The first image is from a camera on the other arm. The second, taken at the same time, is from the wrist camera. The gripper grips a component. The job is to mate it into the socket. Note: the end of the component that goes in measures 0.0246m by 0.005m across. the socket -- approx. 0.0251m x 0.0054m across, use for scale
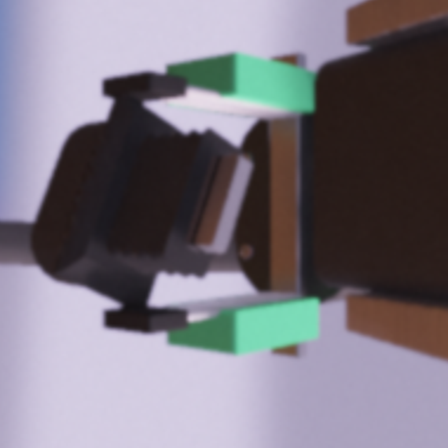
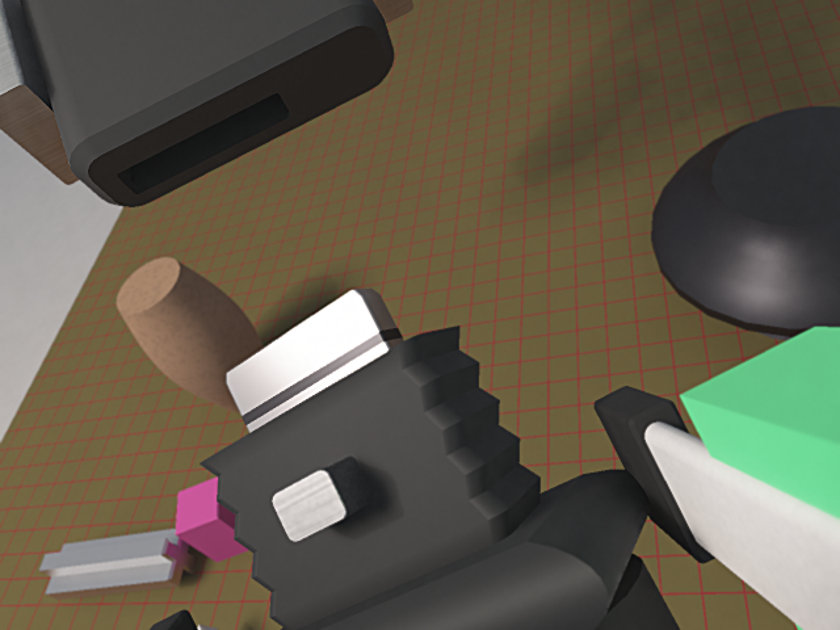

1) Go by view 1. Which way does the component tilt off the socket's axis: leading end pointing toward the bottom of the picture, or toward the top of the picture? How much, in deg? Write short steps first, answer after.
Leading end at [233, 203]
50 mm back along its center line: [106, 203]
If it were straight, that would be at [144, 205]
The difference has a component of 2.5 px toward the top of the picture
At about 3.32 px/mm, that's 2.5 / 3.32 = 0.8 mm
Its rear end leans asin(0.8 / 50) = 1° that way, so its leading end points toward the bottom of the picture
Answer: 1 deg down
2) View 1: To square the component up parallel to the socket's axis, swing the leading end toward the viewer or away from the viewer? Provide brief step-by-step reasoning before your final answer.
Leading end at [233, 203]
50 mm back along its center line: [106, 203]
If it were straight, that would be at [144, 205]
The difference has a component of 41.3 px toward the viewer
At about 3.04 px/mm, that's 41.3 / 3.04 = 13.6 mm
Its rear end leans asin(13.6 / 50) = 16° that way, so its leading end points away from the viewer
Answer: toward
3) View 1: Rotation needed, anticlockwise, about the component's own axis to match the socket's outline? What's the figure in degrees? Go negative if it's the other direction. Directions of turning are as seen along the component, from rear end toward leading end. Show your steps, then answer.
Across its leading end, its midline runs from [219, 247] to [246, 160]
Matched to the socket, that would run from [233, 251] to [233, 155]
So it's rolled about 24° anticlockwise
Answer: -24
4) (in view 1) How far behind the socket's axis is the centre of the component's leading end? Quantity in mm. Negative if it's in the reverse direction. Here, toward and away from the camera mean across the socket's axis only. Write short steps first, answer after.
Leading end at [233, 203], socket at [336, 203]
Gap along the axis ≈ 29.4 mm
Pushed straight in, it lands at [309, 201]
Its miss has a component of 27.1 px toward the viewer
Scale that way ≈ 3.94 px/mm
Offset = 27.1 / 3.94 = 6.9 mm
Answer: -6.9
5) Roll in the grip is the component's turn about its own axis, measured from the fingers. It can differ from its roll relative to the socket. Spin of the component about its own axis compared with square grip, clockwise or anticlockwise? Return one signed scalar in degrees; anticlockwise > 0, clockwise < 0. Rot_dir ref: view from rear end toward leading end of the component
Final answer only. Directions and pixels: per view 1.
23
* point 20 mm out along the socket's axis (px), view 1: [280, 204]
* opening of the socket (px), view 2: [205, 144]
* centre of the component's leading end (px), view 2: [297, 332]
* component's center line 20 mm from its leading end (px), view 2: [364, 468]
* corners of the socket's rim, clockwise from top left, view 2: [115, 174], [278, 91], [291, 116], [136, 195]
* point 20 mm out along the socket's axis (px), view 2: [251, 255]
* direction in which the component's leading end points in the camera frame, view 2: [-0.46, -0.88, 0.15]
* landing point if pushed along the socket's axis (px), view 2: [228, 170]
